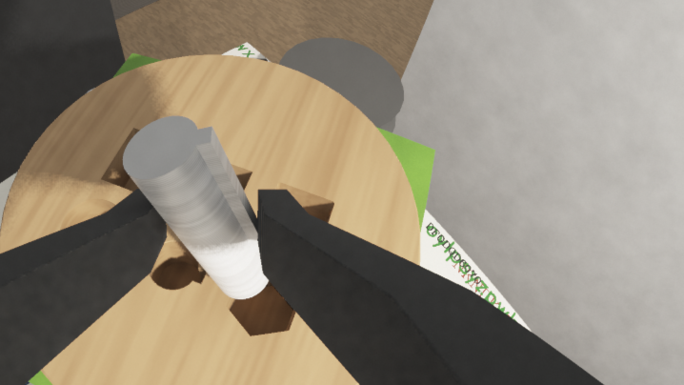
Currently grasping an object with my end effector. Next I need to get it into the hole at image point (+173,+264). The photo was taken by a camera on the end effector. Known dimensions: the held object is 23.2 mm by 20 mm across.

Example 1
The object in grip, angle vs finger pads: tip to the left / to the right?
right
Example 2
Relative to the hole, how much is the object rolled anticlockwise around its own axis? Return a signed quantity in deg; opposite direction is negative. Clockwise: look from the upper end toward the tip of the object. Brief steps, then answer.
Across its tip, its midline runs from (213, 277) to (274, 269)
Matched to the hole, that would run from (216, 266) to (272, 281)
So it's rolled about 22° anticlockwise
So: 22
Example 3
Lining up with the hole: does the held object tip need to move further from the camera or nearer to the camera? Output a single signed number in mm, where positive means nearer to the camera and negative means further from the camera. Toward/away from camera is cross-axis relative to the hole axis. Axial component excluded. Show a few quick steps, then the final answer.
Tip at (243, 273), hole at (173, 264)
Gap along the axis ≈ 11.6 mm
Pushed straight in, it lands at (242, 283)
Its miss has a component of 29.7 px nearer to the camera
Scale that way ≈ 2.42 px/mm
Offset = 29.7 / 2.42 = 12.3 mm
So: -12.3
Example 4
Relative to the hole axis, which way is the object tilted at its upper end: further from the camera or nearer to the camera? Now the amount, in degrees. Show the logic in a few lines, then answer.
Tip at (243, 273)
50 mm back along its center line: (190, 193)
If it were straight, that would be at (248, 211)
The difference has a component of 32.8 px further from the camera
At about 3.38 px/mm, that's 32.8 / 3.38 = 9.7 mm
Its upper end leans asin(9.7 / 50) = 11° that way, so its tip points nearer to the camera
So: further, 11°
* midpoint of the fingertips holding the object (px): (211, 213)
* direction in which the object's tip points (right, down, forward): [0.30, 0.54, 0.78]
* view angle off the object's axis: 31°
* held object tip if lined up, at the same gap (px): (169, 254)
